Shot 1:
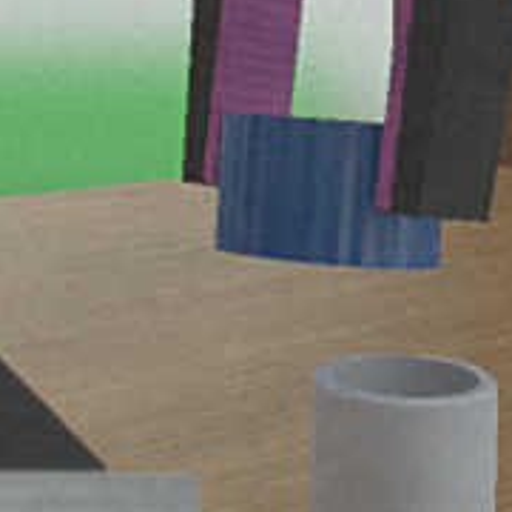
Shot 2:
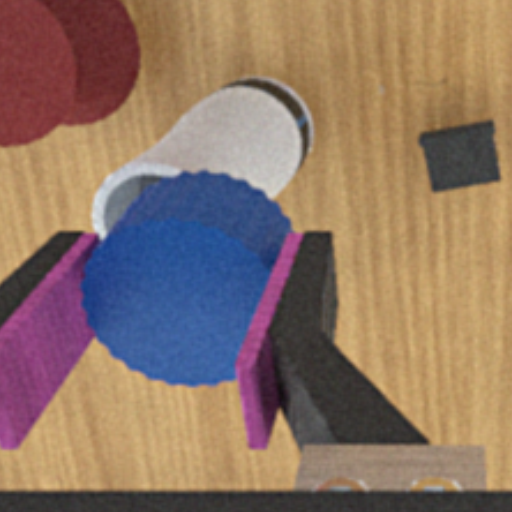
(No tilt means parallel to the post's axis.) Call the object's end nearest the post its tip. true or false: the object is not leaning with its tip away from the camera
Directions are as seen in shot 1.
true
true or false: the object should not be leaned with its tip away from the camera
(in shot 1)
false
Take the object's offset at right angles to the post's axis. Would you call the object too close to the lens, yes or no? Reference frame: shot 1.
No
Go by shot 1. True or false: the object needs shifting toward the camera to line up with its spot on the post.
True
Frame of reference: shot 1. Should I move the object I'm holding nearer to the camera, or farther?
I should move it nearer.
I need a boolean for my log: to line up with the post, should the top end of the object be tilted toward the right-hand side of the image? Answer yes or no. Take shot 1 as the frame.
no
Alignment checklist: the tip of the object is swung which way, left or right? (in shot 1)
left
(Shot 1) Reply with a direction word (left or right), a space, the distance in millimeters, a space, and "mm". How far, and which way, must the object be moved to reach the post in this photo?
right 10 mm
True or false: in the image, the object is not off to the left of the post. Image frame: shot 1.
False
